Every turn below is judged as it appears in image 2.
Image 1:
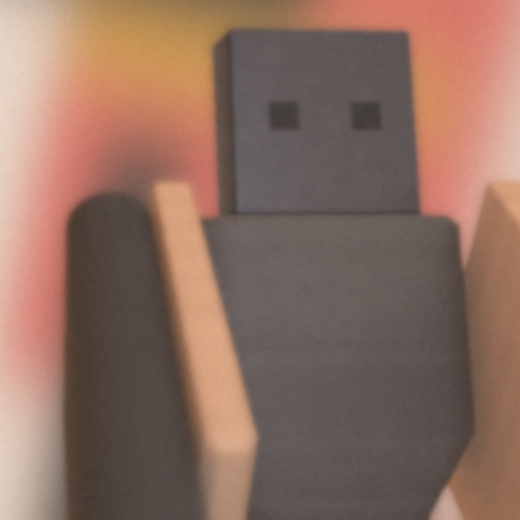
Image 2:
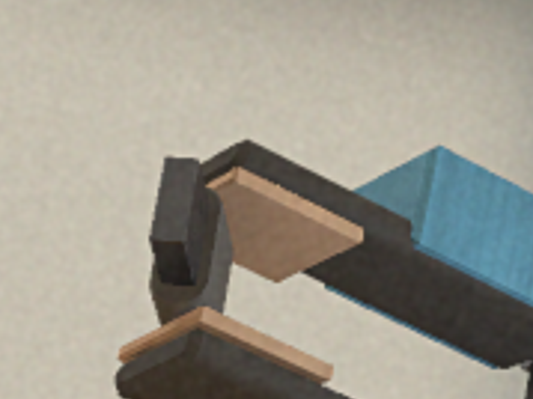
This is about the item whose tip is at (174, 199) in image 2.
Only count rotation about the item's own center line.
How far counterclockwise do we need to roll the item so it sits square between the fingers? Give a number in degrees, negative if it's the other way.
-4
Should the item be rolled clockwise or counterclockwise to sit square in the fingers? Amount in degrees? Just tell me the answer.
clockwise, 4°
